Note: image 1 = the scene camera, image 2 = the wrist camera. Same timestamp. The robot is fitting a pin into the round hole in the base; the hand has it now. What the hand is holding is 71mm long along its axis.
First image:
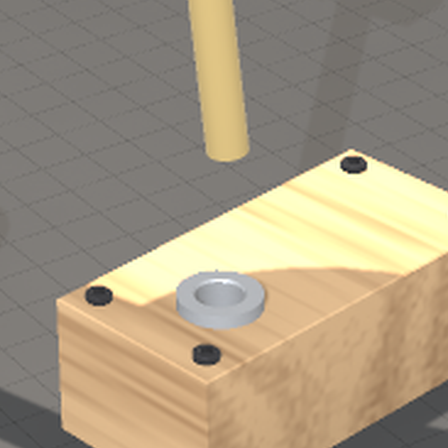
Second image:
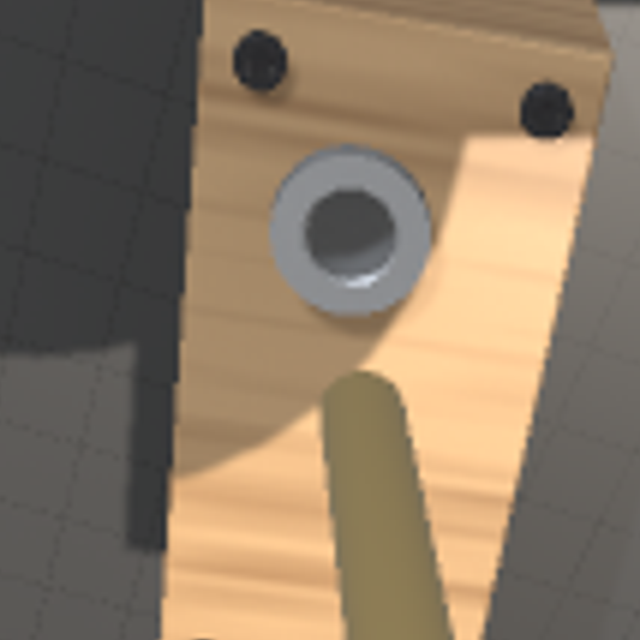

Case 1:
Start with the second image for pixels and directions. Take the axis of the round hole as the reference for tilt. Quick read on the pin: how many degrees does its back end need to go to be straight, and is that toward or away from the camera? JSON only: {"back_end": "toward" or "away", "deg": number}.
{"back_end": "away", "deg": 3.5}
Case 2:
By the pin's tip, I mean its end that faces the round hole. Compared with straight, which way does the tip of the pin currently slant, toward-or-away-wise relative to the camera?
Away from the camera
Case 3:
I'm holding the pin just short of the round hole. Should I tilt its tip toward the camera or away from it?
Toward the camera.
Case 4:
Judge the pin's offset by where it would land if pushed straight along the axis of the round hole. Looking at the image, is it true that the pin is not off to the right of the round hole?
No
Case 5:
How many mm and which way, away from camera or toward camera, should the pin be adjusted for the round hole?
4.3 mm toward the camera.
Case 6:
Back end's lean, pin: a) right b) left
a
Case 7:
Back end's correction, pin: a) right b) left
b
